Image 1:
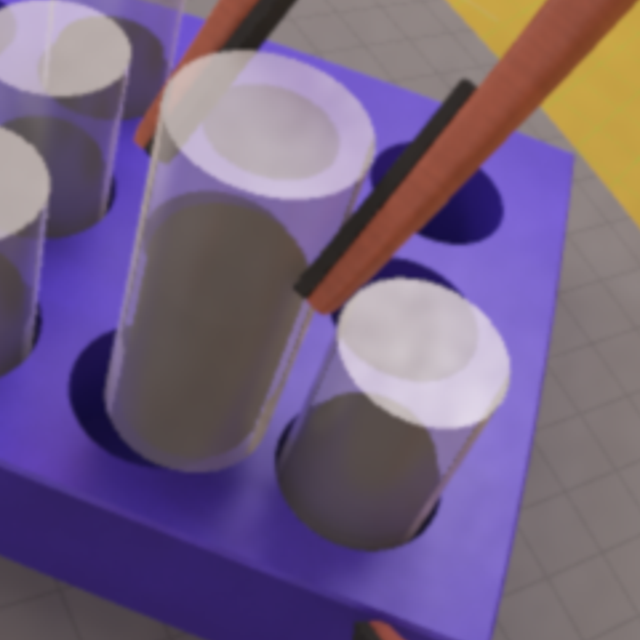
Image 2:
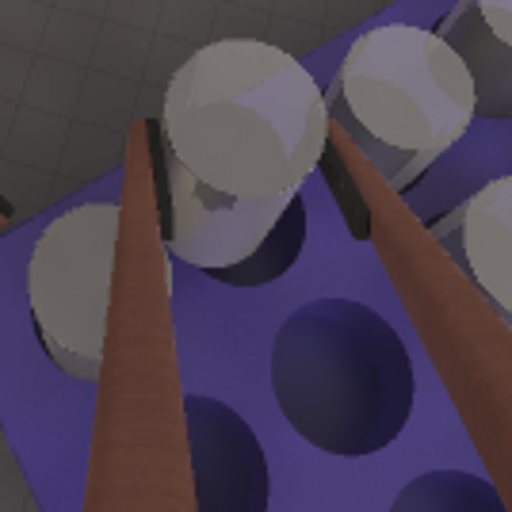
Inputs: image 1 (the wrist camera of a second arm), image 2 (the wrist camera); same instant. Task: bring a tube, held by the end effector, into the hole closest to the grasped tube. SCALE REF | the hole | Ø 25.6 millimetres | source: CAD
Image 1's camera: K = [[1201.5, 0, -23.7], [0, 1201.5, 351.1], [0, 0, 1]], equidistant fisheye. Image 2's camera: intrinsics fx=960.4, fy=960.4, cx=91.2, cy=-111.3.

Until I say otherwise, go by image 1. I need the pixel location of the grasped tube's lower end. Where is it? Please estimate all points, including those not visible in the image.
(187, 404)

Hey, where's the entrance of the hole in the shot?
(155, 393)

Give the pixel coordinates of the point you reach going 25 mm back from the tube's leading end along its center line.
(222, 288)

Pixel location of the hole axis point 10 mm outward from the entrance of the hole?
(166, 351)

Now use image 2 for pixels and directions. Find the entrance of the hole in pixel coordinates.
(240, 216)

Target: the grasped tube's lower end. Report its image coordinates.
(208, 204)

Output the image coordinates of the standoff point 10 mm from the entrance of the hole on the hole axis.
(247, 204)

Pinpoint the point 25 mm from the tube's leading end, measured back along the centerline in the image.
(223, 168)

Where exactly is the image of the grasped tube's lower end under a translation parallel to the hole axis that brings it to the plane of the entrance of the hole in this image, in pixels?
(205, 211)

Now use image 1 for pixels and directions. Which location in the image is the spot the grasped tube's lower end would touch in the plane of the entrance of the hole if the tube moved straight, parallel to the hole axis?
(180, 428)

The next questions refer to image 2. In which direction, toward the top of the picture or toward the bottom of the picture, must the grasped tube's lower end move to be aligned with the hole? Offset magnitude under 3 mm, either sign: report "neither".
neither
